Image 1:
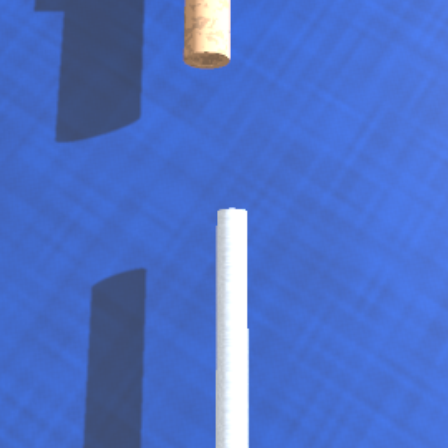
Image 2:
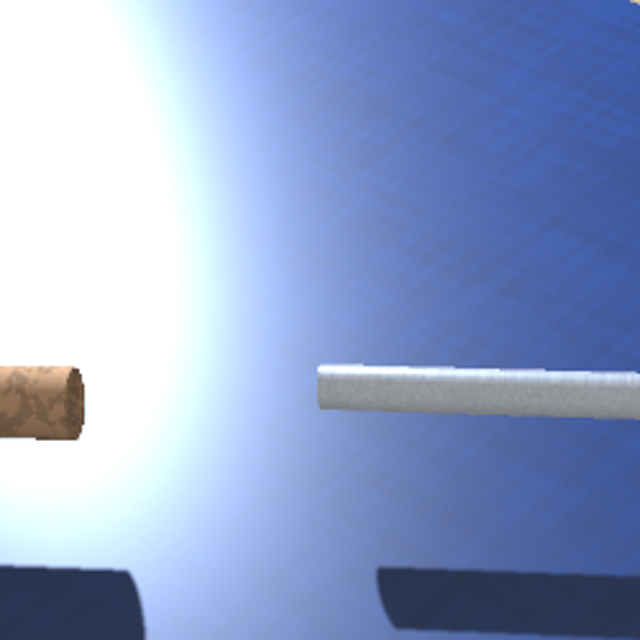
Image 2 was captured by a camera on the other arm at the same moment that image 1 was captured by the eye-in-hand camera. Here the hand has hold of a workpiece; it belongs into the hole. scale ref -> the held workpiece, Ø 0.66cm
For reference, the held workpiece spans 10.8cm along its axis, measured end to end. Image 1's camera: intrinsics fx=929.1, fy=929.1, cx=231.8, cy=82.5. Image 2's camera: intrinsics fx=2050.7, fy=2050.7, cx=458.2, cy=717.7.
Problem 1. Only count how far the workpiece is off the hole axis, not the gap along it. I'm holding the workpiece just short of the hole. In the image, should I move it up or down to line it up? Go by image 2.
down
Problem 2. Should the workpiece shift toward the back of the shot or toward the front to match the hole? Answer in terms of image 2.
Toward the front
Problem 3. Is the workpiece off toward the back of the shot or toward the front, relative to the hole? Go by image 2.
Toward the back
